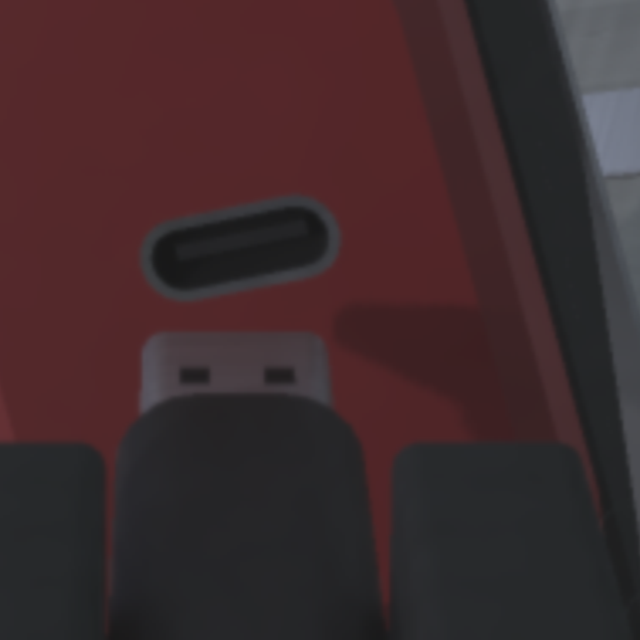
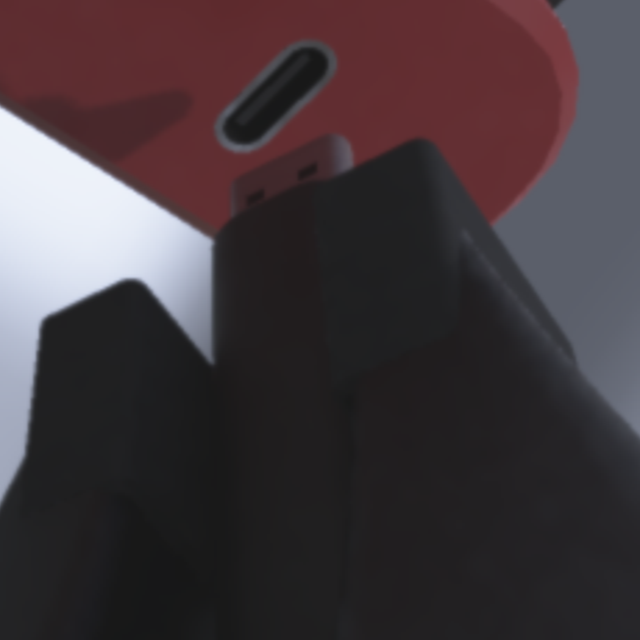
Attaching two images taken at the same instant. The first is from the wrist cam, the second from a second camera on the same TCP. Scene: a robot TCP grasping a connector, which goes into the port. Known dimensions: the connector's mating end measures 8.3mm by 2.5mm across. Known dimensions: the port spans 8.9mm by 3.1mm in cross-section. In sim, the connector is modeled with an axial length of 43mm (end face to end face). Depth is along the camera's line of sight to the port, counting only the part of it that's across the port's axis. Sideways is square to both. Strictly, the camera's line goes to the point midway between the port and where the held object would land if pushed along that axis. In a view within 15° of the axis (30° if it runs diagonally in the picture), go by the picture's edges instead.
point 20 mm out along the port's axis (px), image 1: [189, 496]
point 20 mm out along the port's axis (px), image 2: [346, 285]
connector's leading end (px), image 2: [289, 168]
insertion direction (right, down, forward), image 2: [-0.06, -0.55, 0.83]

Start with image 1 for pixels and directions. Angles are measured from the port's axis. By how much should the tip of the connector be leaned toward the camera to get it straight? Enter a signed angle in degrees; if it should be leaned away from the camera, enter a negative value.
-5°

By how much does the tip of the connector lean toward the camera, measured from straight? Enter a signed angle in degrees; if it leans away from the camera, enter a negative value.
5°
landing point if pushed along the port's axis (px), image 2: [262, 96]
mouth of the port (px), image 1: [239, 248]
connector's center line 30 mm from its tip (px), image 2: [318, 522]

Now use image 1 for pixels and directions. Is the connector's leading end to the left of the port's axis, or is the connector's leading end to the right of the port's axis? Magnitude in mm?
right, 0.7 mm

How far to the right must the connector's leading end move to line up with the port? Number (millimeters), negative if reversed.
-0.7
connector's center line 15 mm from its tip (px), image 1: [246, 606]
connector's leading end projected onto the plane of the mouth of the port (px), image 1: [252, 260]

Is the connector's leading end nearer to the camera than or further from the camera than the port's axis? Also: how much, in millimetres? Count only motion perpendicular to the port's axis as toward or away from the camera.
further, 0.4 mm
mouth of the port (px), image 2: [275, 96]

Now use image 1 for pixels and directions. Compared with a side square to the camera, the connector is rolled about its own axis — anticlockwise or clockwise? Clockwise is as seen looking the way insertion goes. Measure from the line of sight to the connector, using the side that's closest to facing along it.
clockwise
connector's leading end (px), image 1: [235, 352]

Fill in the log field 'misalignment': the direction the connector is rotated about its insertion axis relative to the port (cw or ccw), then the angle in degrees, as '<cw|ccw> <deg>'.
cw 16

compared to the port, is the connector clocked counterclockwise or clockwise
clockwise

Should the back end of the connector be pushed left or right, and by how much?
Left, 8°

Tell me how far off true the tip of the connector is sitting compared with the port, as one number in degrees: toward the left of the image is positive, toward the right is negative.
8°

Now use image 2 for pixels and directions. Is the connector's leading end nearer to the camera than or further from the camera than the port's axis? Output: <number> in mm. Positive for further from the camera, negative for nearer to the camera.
-0.4
